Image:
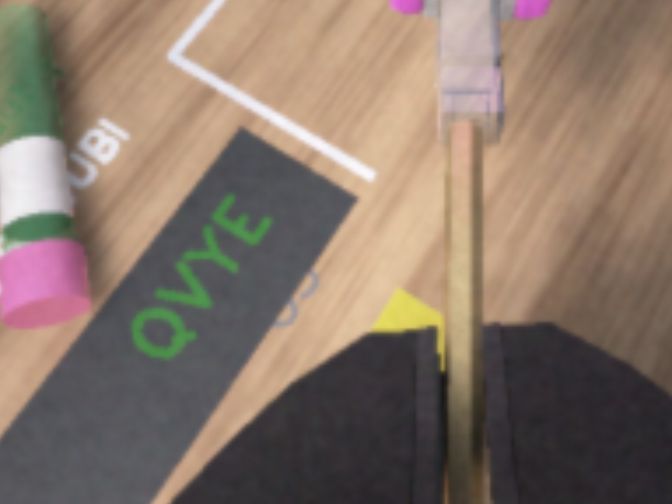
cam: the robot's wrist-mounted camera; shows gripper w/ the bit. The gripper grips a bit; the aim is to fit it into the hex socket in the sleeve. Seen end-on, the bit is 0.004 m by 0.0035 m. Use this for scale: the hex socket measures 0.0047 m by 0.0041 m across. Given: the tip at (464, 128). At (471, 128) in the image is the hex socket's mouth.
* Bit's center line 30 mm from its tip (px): (462, 409)
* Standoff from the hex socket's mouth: 1.6 mm
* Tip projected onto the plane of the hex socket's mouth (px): (463, 115)

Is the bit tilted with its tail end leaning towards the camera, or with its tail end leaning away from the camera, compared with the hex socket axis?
Towards

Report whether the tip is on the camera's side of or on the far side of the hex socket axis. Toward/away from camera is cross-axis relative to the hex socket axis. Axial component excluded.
Camera's side

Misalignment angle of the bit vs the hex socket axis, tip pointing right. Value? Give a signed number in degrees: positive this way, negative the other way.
2

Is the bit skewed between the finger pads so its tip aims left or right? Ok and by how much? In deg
Right, 3°

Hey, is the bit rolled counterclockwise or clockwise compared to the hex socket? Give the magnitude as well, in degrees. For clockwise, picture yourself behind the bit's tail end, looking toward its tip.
Hard to tell from this view: probably between 43° clockwise and 2° counterclockwise. A closer look or another angle would help.

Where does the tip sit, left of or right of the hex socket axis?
Left
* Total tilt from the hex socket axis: 3°
